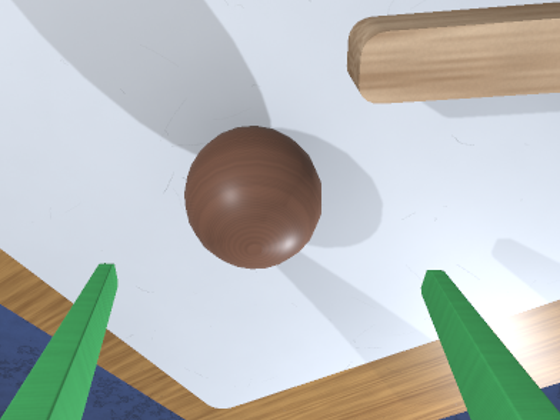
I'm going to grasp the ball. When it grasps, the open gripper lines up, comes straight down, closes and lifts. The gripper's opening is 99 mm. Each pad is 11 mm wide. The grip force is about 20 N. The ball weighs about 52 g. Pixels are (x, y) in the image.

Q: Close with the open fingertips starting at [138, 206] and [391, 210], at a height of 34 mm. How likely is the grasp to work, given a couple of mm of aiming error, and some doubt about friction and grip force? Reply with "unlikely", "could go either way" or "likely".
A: likely
